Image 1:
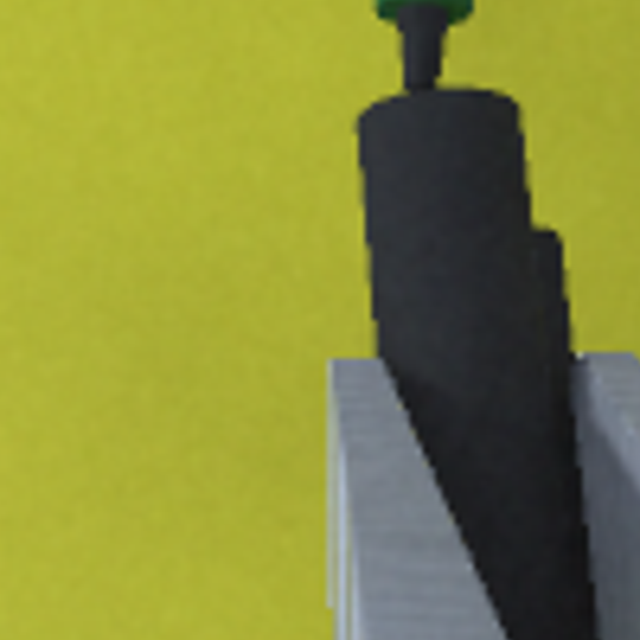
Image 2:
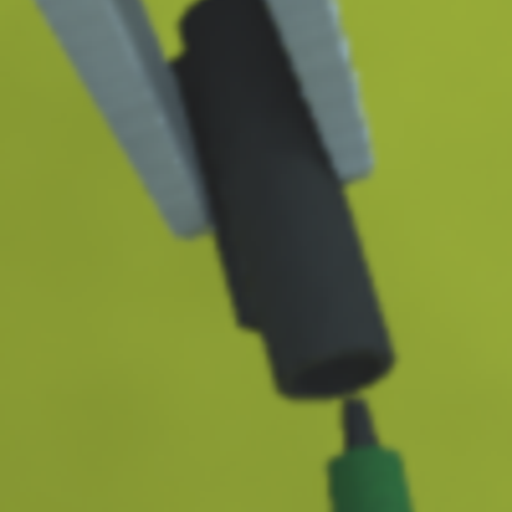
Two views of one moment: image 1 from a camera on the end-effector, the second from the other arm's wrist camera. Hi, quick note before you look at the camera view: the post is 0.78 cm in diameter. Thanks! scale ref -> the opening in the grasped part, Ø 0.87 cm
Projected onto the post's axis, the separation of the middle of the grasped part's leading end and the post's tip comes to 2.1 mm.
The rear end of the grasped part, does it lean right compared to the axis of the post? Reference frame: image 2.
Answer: no
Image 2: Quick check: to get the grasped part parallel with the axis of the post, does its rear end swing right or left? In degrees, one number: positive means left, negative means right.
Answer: -6
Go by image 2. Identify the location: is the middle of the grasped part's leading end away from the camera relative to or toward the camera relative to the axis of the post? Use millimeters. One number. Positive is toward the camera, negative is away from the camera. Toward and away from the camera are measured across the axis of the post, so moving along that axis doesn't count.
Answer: 1.4
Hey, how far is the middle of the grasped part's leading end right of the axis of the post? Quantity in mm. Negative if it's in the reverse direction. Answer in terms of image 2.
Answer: -1.2
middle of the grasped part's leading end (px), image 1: (437, 112)
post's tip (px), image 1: (421, 90)
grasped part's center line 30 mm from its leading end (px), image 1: (477, 526)
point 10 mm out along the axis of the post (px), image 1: (417, 221)
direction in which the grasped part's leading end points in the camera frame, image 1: [-0.01, -0.93, 0.36]
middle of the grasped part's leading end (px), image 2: (336, 376)
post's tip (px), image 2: (353, 400)
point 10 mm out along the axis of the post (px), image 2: (338, 306)
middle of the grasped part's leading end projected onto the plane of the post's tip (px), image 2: (339, 397)
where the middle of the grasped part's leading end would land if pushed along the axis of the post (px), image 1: (438, 84)
